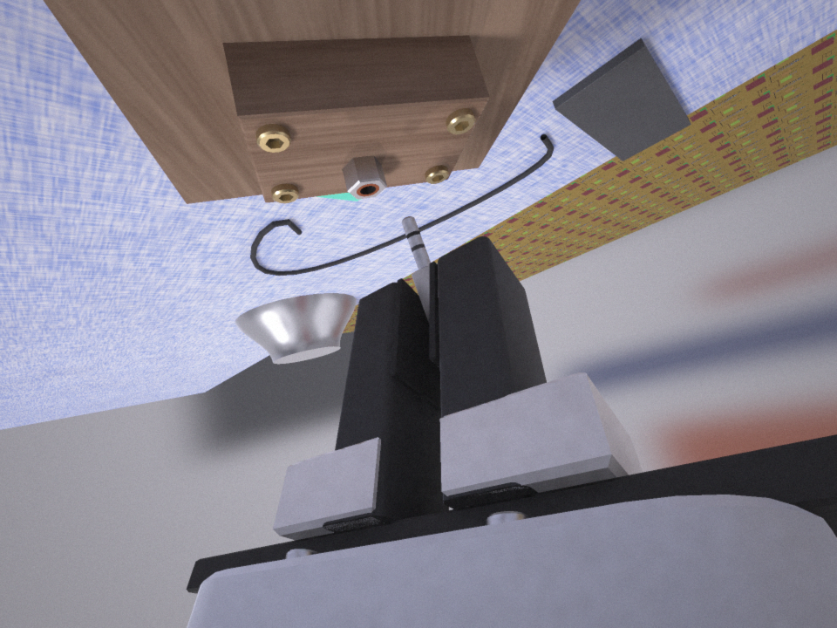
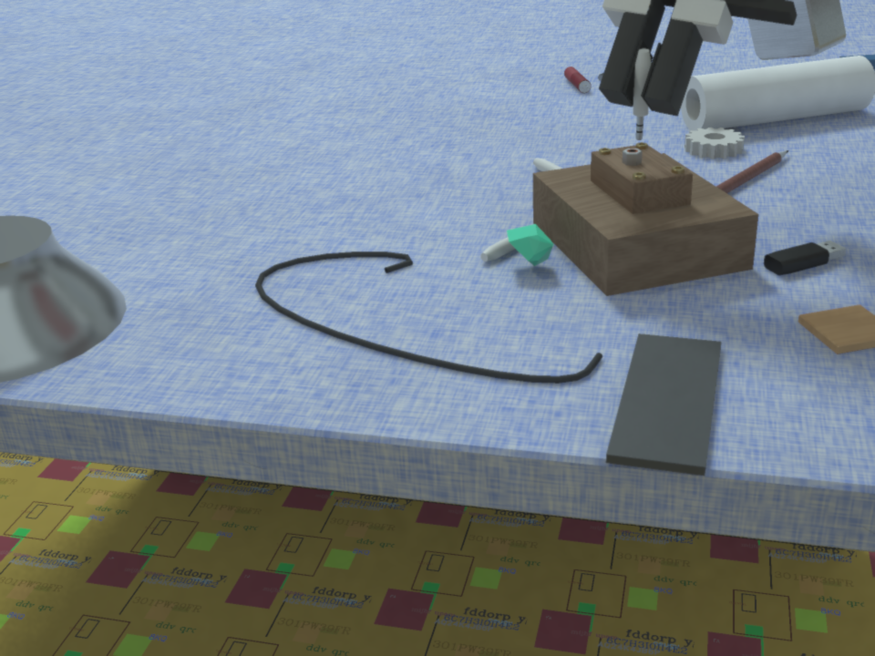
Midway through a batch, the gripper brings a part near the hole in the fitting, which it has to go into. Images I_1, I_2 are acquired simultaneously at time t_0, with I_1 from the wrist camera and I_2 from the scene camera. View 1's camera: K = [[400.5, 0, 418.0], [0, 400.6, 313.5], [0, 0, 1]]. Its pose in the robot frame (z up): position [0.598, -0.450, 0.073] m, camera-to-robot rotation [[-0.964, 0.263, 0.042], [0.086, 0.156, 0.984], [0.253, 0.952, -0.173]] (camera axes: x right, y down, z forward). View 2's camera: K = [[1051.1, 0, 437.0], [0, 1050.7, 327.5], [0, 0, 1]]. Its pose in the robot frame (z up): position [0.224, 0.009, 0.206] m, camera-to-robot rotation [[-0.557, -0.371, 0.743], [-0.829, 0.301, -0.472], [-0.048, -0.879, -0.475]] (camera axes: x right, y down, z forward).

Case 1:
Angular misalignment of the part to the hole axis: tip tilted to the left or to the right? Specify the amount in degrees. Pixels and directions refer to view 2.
0.6° left

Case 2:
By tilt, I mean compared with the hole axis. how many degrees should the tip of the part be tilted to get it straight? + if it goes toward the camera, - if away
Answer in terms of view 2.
+6.0°

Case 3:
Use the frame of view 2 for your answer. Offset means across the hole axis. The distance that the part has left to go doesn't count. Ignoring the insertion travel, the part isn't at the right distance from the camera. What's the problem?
It's too close to the camera.

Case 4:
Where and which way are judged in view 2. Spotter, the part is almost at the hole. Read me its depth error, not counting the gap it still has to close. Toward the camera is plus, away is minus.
+7.4 mm
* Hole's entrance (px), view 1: x=368, y=190
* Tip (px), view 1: x=407, y=218
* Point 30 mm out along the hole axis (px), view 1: x=397, y=305
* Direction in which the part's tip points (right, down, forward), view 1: [-0.34, -0.94, 0.11]
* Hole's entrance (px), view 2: x=632, y=150
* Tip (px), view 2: x=639, y=139
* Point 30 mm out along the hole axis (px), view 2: x=634, y=93
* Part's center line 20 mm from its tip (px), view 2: x=641, y=102
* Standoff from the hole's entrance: 8.7 mm
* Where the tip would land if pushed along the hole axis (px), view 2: x=638, y=155
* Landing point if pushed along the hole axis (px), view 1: x=398, y=187
